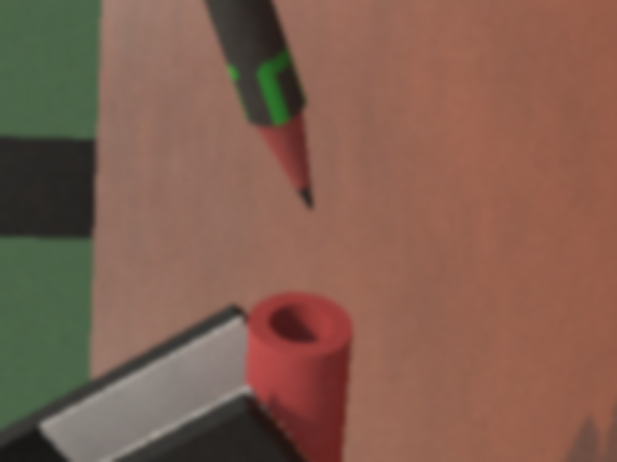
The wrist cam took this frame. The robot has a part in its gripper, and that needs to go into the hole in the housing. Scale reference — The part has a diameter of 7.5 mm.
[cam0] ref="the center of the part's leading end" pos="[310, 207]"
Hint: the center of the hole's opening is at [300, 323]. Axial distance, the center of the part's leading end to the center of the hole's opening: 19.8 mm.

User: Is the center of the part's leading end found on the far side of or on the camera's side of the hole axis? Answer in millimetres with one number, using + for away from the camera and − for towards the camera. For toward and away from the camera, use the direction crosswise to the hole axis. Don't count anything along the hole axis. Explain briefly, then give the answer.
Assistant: Leading end at [310, 207], hole at [300, 323]
Gap along the axis ≈ 19.8 mm
Pushed straight in, it lands at [302, 338]
Its miss has a component of 14.9 px towards the camera
Scale that way ≈ 4.77 px/mm
Offset = 14.9 / 4.77 = 3.1 mm
Answer: -3.1
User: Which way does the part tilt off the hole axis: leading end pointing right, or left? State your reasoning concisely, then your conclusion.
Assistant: Leading end at [310, 207]
20 mm back along its center line: [263, 72]
If it were straight, that would be at [319, 63]
The difference has a component of 55.2 px left
At about 8.62 px/mm, that's 55.2 / 8.62 = 6.4 mm
Its rear end leans asin(6.4 / 20) = 19° that way, so its leading end points right
Answer: right
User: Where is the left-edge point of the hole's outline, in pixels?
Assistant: [268, 320]
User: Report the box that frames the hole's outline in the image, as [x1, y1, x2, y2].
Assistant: [268, 303, 333, 343]
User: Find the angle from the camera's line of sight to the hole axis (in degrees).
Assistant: 53°
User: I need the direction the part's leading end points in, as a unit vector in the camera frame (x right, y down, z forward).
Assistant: [0.33, 0.84, 0.43]
